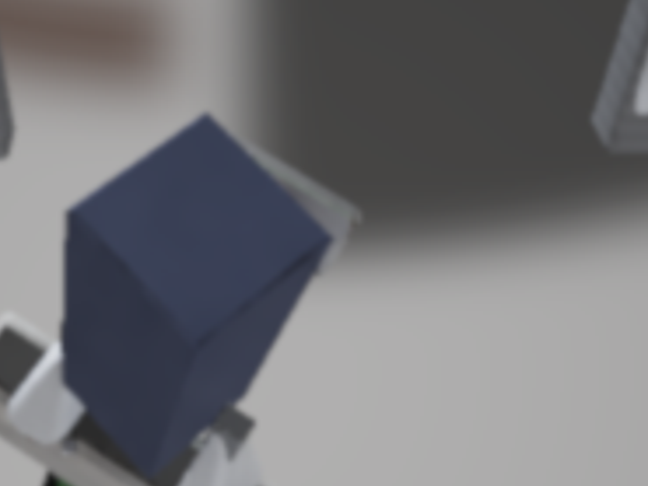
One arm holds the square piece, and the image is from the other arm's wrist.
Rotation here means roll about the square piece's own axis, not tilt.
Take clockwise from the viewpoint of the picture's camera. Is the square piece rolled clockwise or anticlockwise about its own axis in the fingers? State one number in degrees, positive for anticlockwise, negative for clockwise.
-14.8
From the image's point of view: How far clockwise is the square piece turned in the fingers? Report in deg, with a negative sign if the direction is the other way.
14.8
